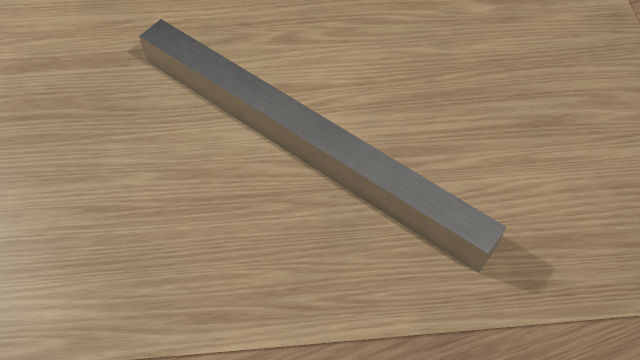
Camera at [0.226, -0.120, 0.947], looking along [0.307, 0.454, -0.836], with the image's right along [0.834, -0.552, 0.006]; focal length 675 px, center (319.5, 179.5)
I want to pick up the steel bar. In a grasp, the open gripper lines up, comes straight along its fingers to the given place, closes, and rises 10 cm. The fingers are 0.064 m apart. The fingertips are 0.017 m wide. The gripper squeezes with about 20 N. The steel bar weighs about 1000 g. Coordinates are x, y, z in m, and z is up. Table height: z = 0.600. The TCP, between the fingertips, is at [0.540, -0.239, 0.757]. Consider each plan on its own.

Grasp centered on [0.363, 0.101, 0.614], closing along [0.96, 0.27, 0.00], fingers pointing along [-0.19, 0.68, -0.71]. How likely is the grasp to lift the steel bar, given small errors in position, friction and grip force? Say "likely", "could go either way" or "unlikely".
likely

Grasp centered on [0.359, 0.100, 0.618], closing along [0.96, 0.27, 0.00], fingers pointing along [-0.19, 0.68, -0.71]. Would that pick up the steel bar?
Yes

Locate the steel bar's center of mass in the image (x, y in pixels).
[305, 134]
